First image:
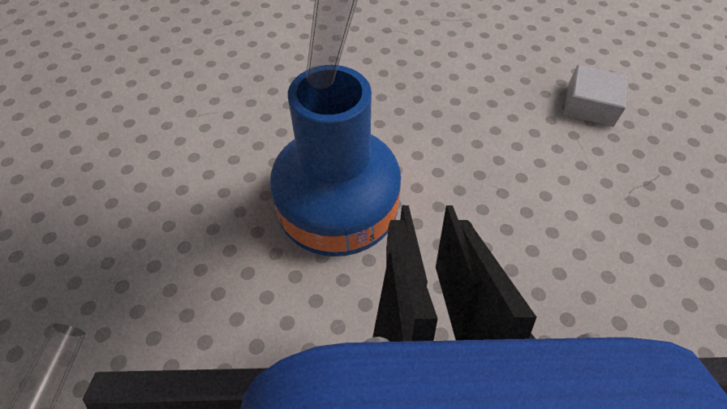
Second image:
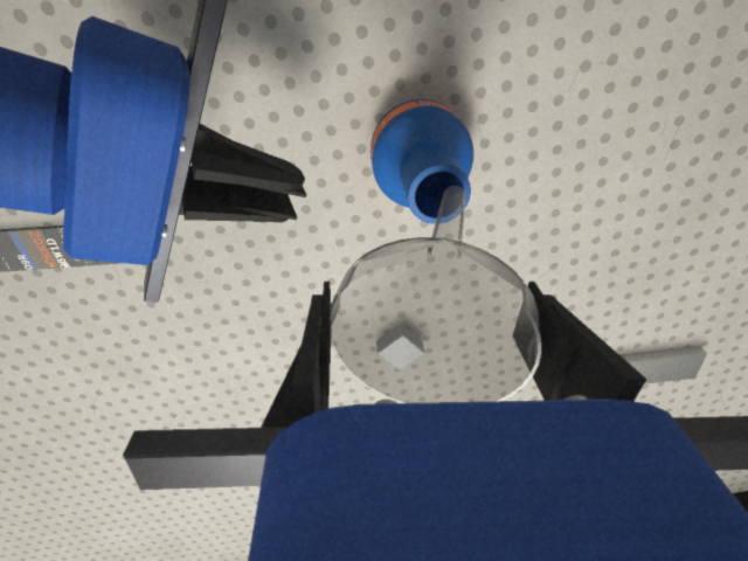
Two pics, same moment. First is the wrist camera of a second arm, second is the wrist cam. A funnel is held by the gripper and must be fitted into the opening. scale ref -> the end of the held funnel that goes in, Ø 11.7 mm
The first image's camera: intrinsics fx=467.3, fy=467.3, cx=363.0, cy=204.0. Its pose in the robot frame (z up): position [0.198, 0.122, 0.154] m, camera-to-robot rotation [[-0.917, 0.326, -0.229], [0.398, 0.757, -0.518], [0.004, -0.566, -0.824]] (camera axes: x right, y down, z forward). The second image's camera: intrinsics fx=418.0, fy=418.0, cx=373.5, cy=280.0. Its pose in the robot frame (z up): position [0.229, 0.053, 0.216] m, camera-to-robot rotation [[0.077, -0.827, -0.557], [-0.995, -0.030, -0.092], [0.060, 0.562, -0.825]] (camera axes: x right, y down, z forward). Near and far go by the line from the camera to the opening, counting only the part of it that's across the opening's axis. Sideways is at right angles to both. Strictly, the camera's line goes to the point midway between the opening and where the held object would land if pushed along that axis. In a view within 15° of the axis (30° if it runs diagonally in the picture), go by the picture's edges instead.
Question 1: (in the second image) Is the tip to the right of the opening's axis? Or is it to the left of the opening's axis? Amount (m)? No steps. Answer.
Right, 0.0056 m
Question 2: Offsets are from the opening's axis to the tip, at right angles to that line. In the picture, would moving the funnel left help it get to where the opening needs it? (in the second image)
Yes
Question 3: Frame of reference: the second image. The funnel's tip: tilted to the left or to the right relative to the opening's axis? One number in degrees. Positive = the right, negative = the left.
17
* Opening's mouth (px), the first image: (329, 91)
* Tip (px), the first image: (320, 76)
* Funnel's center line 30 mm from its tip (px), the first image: (334, 9)
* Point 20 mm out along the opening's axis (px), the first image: (325, 39)
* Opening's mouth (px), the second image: (439, 195)
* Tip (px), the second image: (454, 195)
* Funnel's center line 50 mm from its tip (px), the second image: (442, 264)
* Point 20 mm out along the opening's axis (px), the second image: (449, 215)
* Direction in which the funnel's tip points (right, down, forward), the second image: [0.23, -0.62, 0.75]
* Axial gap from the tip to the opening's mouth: 0.0015 m
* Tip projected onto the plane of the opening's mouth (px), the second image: (453, 194)
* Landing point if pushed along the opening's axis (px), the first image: (320, 80)
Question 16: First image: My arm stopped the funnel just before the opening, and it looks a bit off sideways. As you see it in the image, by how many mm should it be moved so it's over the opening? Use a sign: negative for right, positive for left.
-2.7 mm
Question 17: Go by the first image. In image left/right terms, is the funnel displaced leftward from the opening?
Yes
